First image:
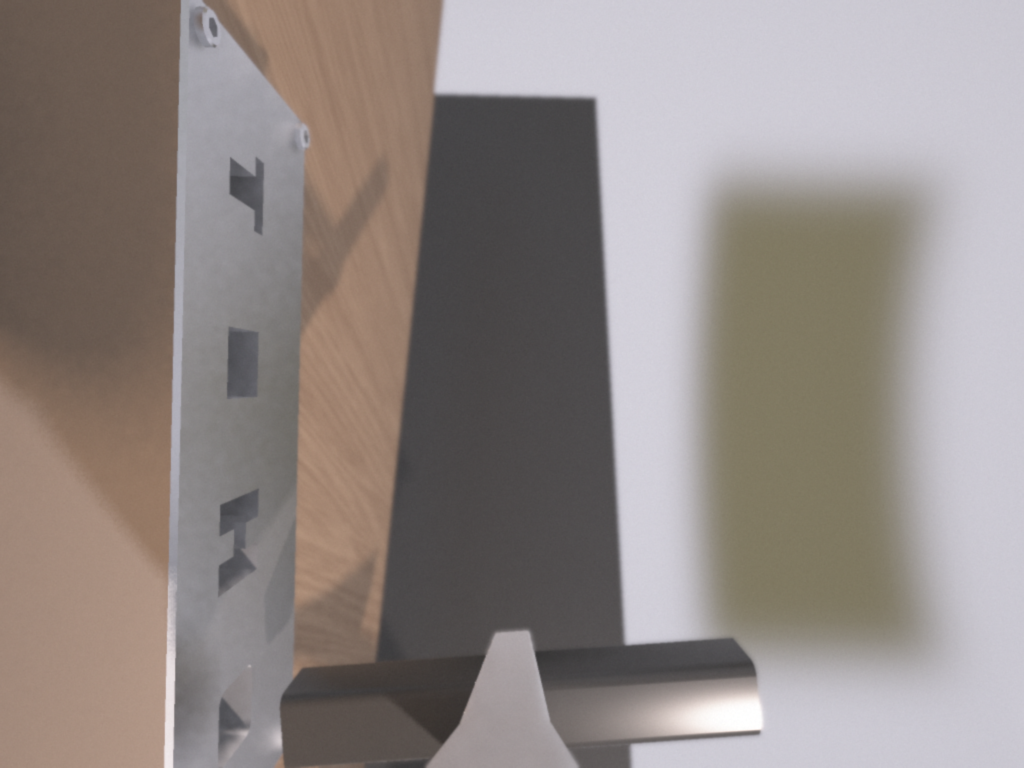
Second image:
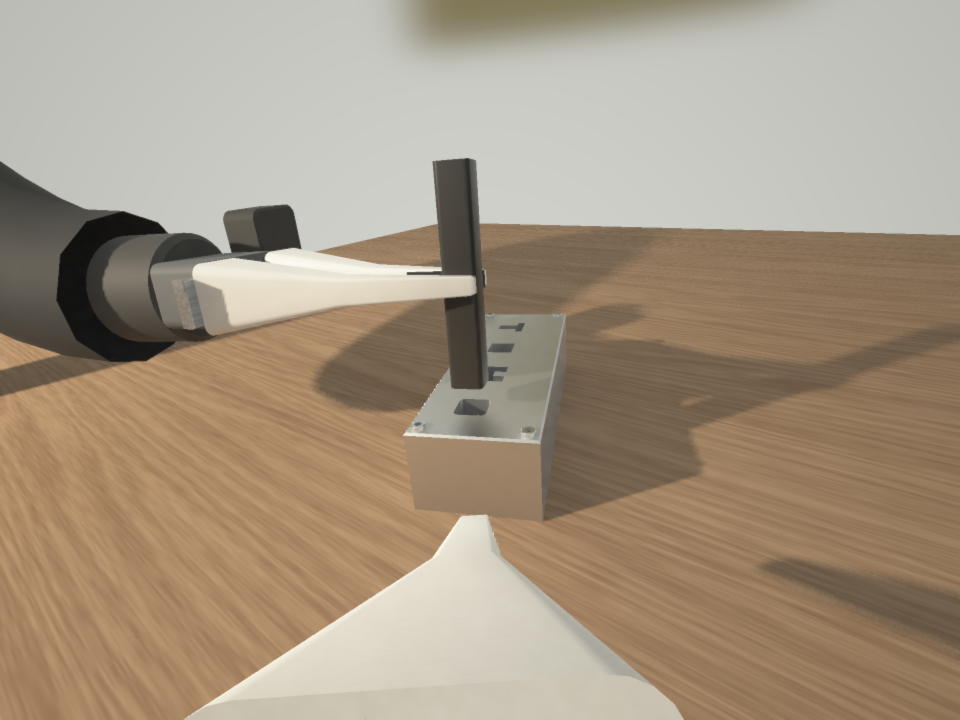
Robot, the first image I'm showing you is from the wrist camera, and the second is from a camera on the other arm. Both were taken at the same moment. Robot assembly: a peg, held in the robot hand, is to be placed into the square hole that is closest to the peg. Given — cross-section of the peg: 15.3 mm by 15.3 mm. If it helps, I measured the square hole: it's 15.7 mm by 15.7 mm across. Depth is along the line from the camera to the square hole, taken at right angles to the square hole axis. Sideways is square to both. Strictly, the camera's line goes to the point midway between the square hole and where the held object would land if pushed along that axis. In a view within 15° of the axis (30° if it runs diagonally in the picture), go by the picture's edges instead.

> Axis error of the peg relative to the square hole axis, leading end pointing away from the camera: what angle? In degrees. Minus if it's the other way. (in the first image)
3

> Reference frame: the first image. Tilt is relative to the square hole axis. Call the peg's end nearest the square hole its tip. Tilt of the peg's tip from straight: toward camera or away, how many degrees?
Away, 3°

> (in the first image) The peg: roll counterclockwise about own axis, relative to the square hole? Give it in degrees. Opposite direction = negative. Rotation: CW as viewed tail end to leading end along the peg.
0

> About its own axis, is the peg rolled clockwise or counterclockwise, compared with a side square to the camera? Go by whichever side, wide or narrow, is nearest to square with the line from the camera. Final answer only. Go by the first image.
Counterclockwise

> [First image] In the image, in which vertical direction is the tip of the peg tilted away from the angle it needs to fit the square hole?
Down

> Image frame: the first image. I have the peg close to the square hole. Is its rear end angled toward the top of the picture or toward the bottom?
Top

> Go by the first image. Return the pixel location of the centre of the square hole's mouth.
(236,714)

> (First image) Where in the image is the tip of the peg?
(295,715)

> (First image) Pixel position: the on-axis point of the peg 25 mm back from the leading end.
(411,707)

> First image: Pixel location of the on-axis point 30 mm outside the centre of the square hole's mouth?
(376,717)

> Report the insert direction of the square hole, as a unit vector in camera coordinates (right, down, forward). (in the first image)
[-1.00, -0.02, 0.00]

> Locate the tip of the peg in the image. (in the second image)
(470,383)

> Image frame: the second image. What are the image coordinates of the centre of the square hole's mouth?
(472,407)

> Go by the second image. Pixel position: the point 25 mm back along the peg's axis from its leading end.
(466,331)

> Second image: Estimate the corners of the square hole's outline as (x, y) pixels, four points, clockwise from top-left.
(460,398), (491,399), (484,416), (452,414)

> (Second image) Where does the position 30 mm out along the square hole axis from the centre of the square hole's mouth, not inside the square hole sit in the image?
(467,349)

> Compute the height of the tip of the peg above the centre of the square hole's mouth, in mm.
12.7

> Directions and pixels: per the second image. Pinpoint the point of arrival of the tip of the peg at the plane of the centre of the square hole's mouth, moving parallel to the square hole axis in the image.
(472,406)

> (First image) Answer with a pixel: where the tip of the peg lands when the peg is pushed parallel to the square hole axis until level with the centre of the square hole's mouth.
(235,714)
